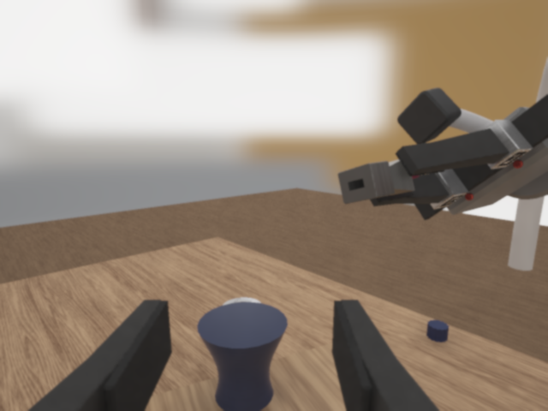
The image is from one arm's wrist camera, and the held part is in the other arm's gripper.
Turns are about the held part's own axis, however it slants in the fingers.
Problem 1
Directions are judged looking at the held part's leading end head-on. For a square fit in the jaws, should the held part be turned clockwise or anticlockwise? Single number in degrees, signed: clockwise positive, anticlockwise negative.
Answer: -24
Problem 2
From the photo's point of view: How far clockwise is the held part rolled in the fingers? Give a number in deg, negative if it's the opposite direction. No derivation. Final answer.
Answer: 24
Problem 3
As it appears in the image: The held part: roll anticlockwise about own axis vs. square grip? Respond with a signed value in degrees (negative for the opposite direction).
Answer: -24
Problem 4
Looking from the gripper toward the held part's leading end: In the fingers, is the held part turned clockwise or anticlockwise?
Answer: Anticlockwise
